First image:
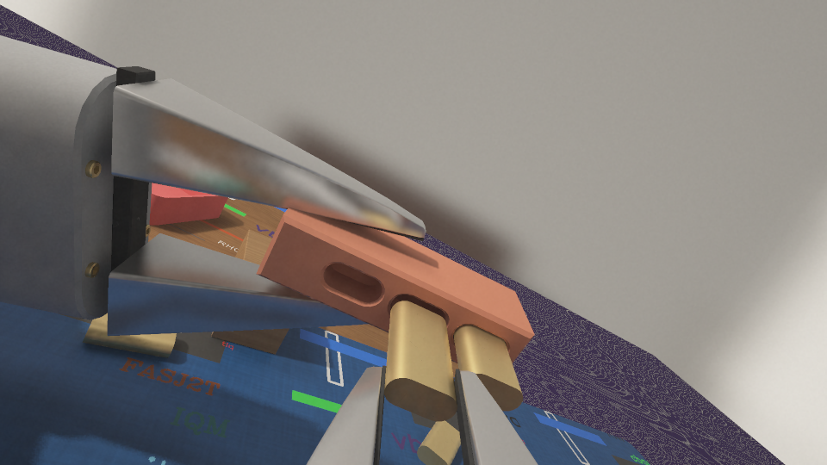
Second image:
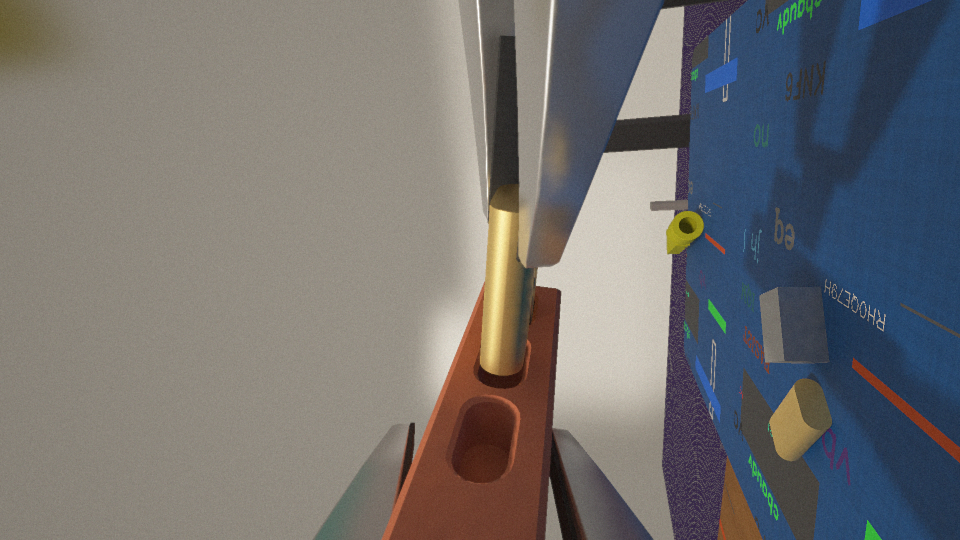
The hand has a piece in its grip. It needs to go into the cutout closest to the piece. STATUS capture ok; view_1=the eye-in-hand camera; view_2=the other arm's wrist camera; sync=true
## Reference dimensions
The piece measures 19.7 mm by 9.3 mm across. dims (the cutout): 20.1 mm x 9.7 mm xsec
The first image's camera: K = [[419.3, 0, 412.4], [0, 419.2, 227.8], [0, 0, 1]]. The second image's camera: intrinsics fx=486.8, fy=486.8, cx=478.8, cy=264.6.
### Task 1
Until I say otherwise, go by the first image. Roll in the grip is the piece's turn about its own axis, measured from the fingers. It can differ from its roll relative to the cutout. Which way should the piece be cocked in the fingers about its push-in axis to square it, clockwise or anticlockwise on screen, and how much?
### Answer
anticlockwise, 25.1°
